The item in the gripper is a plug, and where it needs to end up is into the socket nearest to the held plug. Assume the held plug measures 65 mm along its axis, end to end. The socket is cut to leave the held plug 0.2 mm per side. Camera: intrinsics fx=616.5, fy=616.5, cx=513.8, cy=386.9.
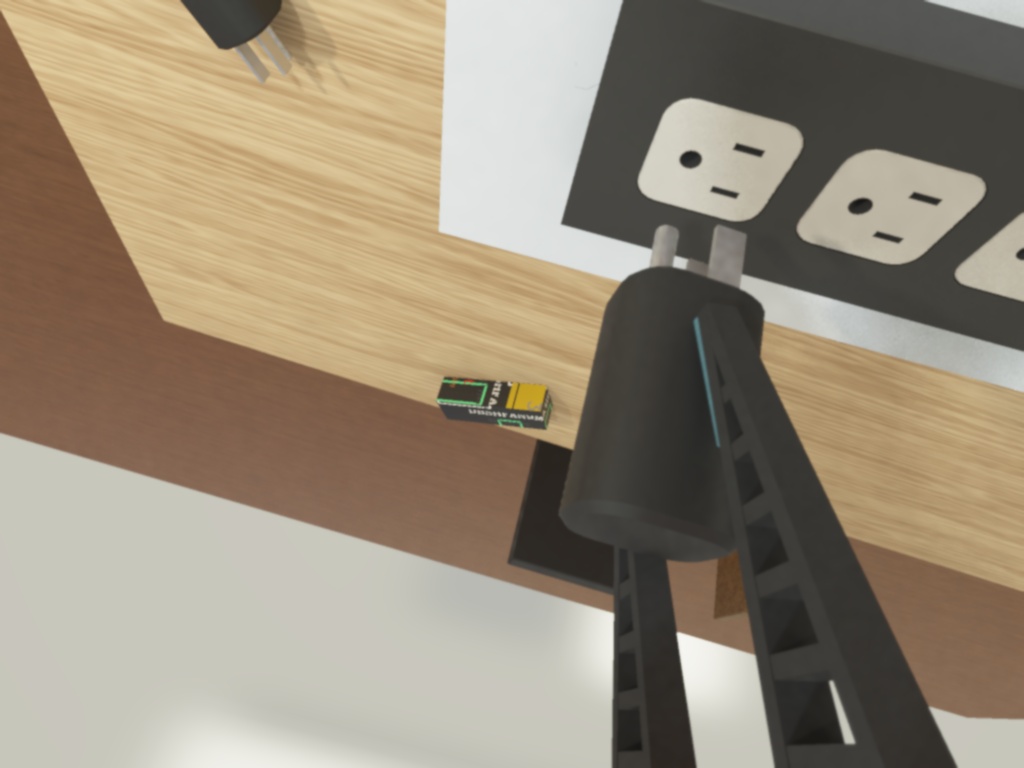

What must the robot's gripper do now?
Tilt the plug's tail end 6° to the near side, pivoting on its tip. Turn it 5° counterclockwise, as seen from its tail end. Move the plug 2.8 mm right and 1.0 mm to the far side. Then guide it straight in.
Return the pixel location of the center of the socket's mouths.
(715, 166)
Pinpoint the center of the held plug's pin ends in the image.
(693, 239)
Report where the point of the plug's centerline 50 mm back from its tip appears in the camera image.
(656, 459)
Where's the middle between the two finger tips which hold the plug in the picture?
(667, 369)
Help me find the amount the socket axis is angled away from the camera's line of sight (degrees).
39°
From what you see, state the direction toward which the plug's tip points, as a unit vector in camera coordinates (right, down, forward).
[0.25, -0.89, 0.39]
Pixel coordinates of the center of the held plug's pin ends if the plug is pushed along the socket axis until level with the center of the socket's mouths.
(702, 162)
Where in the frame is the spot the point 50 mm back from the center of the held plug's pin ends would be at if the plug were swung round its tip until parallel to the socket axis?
(667, 449)
